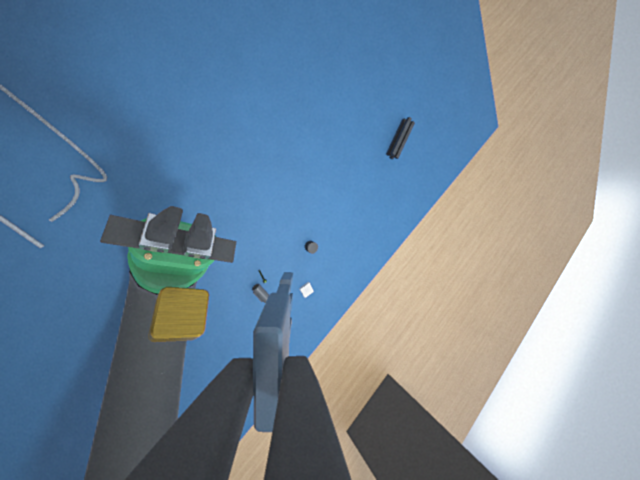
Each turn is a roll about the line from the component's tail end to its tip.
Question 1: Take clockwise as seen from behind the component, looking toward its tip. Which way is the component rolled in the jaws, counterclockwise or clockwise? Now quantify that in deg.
Clockwise, 4 deg

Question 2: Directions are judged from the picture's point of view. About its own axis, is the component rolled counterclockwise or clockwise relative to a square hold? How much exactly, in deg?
Clockwise, 4 deg

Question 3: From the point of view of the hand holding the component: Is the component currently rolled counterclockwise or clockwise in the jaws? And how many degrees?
Clockwise, 4 deg
